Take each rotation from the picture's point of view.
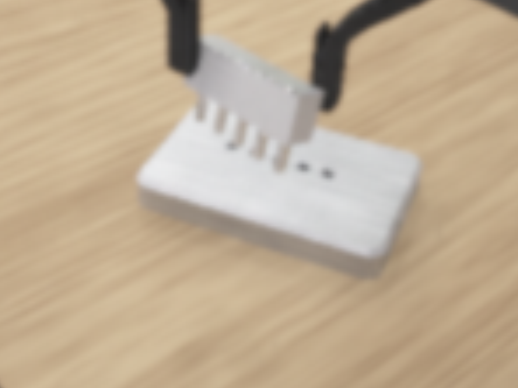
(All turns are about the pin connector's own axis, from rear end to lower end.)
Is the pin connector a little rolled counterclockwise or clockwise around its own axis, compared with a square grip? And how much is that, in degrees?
clockwise, 25°
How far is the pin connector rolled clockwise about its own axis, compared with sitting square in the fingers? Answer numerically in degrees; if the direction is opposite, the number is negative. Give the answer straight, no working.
25
